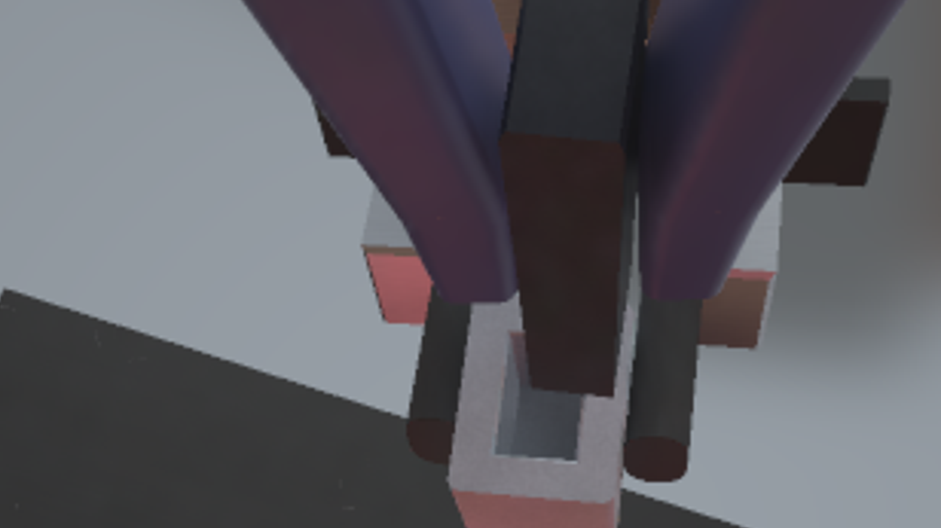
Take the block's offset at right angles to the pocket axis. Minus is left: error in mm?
6.5 mm
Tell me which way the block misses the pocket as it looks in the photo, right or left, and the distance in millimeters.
Right, 6.5 millimeters
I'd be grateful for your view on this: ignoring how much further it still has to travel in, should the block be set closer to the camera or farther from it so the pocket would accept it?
farther
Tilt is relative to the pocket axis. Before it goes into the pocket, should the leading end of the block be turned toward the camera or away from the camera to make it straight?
toward
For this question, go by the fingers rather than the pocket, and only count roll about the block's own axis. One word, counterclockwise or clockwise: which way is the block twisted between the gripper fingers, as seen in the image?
clockwise
